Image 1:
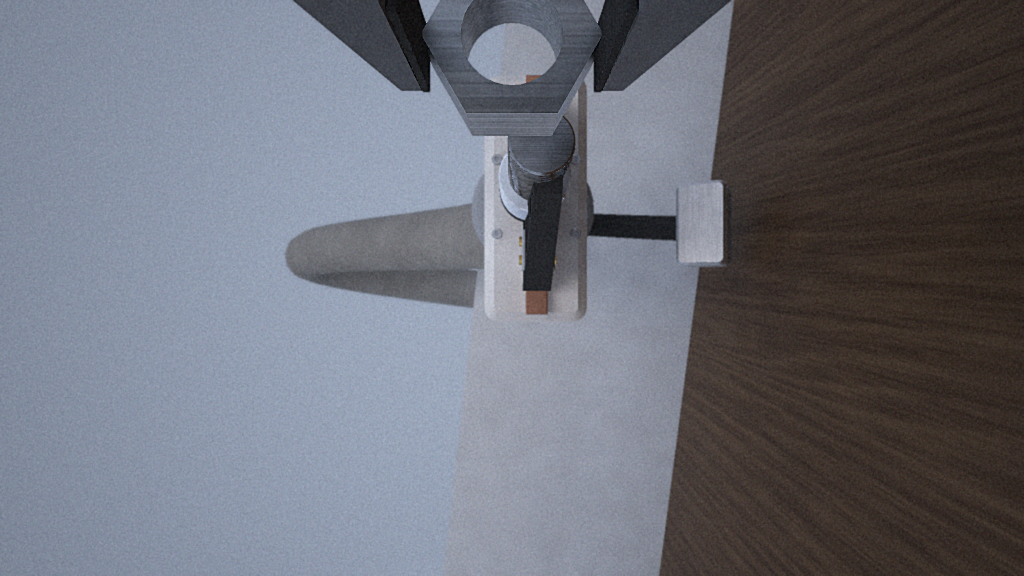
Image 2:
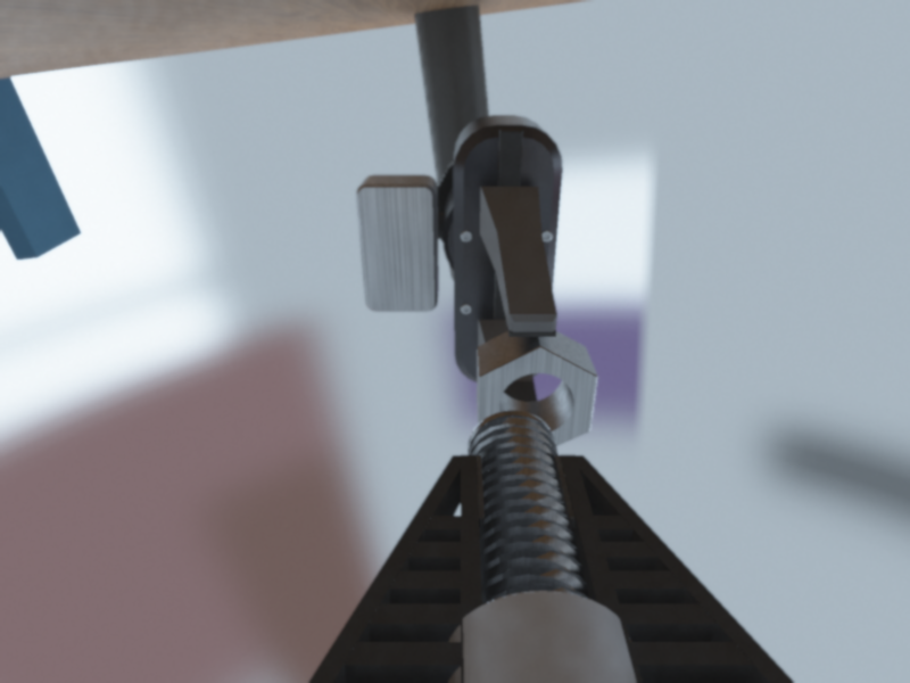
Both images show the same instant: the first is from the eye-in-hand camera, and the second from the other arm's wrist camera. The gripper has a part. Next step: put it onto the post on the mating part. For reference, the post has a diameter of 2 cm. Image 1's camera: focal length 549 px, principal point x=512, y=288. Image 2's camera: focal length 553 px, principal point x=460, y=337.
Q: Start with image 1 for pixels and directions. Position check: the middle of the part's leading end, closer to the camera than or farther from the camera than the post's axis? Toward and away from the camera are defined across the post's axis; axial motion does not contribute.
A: farther
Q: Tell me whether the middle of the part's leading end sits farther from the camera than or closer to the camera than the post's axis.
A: farther
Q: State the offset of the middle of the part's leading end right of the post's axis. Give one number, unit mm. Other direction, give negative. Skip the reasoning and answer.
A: -9.4
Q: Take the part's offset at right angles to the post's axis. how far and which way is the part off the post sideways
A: 9.4 mm left
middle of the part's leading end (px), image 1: x=511, y=67
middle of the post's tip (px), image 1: x=542, y=141
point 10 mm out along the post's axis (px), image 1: x=544, y=130
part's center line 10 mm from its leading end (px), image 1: x=511, y=48
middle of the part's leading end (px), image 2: x=536, y=405
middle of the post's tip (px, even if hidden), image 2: x=510, y=444
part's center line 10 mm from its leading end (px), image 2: x=532, y=385
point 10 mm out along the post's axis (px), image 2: x=507, y=417
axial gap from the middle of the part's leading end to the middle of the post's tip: 27.9 mm
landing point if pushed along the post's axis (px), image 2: x=551, y=473
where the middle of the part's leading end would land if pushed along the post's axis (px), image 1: x=511, y=106
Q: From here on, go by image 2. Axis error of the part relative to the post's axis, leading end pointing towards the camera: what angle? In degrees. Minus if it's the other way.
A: 0.0
